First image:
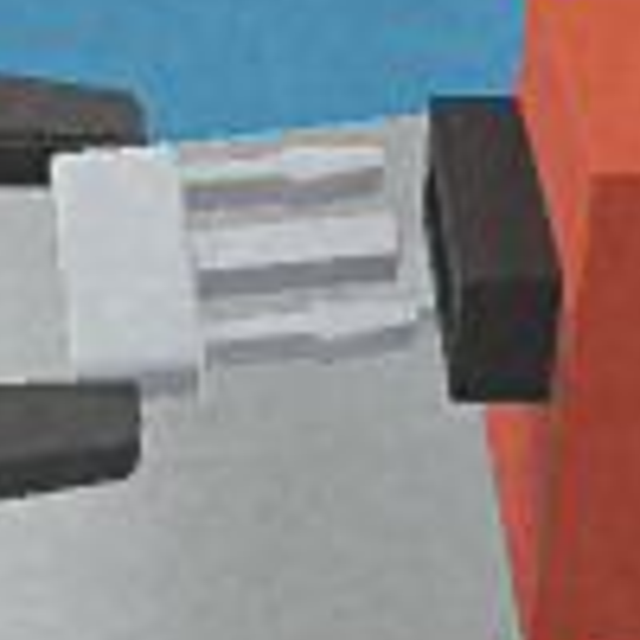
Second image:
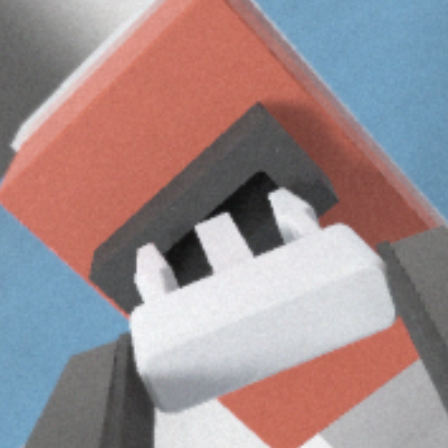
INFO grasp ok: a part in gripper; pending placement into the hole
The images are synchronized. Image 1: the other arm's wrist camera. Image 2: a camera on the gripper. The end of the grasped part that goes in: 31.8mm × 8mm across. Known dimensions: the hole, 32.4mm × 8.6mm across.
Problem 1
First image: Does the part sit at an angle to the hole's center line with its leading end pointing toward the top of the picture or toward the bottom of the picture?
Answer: Up
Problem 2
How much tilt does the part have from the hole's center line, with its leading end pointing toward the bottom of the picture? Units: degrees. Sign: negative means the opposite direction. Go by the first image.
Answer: -5
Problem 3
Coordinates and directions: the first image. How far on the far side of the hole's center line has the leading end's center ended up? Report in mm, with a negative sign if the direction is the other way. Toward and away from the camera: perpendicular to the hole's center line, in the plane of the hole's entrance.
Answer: -3.4
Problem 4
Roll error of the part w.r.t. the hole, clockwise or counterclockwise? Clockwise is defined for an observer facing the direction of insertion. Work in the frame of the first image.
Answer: Clockwise
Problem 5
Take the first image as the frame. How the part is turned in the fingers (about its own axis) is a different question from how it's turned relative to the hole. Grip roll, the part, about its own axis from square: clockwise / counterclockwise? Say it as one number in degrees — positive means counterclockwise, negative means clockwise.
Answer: 0
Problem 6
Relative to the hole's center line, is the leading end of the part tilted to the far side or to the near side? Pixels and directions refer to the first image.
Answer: Far side
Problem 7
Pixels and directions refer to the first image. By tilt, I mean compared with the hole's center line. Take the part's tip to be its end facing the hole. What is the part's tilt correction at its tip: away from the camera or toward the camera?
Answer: The tip needs 6° toward the camera.
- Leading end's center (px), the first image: (395, 246)
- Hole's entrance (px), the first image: (439, 244)
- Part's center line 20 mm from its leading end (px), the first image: (253, 260)
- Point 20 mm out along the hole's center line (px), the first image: (298, 245)
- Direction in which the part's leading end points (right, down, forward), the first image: [0.98, -0.10, 0.17]
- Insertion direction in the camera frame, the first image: [1.00, -0.01, 0.07]
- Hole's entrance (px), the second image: (211, 240)
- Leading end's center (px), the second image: (218, 238)
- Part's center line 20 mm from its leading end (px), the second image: (237, 275)
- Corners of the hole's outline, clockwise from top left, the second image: (134, 279), (261, 167), (292, 200), (165, 308)
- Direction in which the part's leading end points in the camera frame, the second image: [-0.10, -0.37, 0.92]
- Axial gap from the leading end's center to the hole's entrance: 6.6 mm
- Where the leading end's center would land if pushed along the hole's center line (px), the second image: (216, 224)
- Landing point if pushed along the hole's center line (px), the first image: (442, 246)
